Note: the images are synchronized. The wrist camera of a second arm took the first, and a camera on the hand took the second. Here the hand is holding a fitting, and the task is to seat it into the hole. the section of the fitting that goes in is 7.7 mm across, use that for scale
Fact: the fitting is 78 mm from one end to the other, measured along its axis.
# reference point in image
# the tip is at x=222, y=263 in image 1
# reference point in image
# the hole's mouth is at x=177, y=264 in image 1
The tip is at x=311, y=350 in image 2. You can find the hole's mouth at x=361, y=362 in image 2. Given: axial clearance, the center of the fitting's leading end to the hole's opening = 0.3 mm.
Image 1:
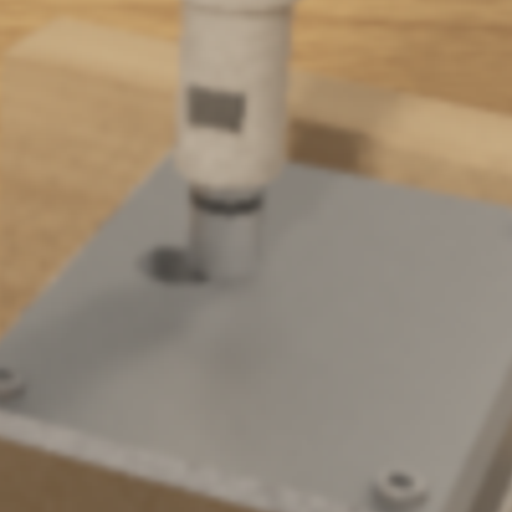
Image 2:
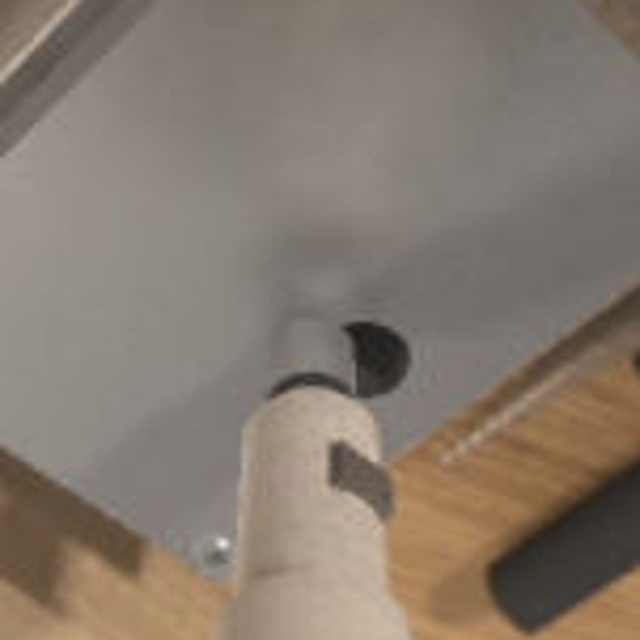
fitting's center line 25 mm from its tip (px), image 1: x=235, y=48
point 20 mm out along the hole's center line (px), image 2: x=360, y=527
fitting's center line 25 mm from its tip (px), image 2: x=310, y=562
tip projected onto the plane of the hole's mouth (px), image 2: x=311, y=348
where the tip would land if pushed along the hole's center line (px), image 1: x=222, y=265
